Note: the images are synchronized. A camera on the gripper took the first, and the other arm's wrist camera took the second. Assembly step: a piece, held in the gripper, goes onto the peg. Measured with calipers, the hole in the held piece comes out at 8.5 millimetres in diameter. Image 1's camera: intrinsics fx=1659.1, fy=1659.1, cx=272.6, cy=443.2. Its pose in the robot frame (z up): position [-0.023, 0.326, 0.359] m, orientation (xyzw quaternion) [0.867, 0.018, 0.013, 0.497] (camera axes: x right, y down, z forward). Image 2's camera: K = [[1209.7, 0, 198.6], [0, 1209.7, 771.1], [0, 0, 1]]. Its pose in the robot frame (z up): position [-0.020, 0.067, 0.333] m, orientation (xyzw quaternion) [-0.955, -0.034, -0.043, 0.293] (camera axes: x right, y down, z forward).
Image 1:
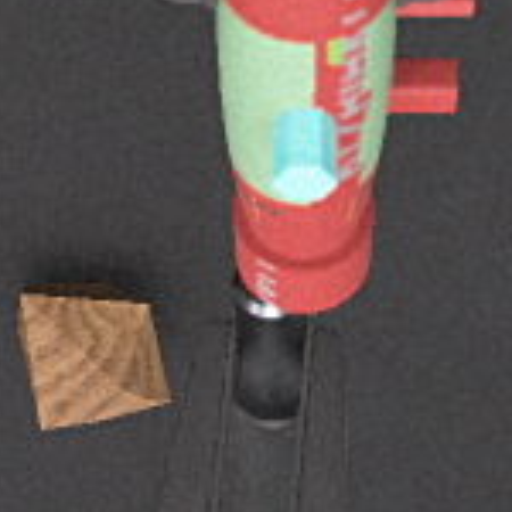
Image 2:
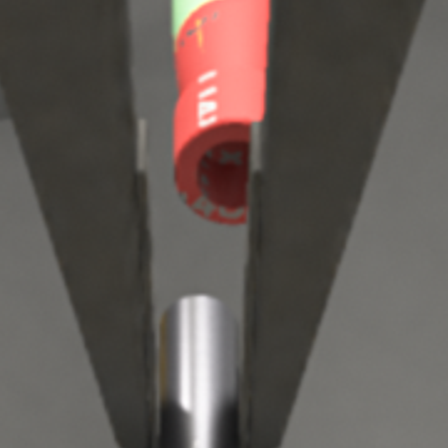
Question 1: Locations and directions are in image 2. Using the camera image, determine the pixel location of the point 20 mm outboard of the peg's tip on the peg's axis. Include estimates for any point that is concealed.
[197, 190]

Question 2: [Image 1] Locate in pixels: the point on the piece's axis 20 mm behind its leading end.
[304, 142]

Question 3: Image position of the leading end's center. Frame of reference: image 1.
[303, 254]

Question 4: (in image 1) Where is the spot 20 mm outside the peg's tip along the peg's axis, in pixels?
[266, 183]

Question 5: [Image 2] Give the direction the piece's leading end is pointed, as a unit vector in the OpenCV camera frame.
[0.00, 0.90, -0.44]

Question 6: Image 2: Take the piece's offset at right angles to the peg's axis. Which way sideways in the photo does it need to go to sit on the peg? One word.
left

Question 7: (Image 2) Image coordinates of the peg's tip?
[198, 320]

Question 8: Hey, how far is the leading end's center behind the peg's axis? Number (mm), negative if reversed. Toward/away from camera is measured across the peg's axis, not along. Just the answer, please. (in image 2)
-5.1

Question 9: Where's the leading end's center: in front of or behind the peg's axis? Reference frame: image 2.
in front

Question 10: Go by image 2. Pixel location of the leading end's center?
[234, 175]

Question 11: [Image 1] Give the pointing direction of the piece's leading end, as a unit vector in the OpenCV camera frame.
[0.01, 0.38, 0.92]

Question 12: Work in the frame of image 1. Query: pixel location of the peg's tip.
[270, 279]

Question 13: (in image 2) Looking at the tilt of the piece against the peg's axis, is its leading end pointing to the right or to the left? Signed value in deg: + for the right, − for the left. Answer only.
0

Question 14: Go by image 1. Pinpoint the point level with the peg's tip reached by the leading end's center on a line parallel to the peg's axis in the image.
[302, 325]

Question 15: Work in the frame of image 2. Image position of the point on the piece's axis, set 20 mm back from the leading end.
[232, 57]

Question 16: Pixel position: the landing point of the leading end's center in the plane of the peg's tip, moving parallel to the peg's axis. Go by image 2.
[237, 281]

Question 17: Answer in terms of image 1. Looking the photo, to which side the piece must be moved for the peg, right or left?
Left
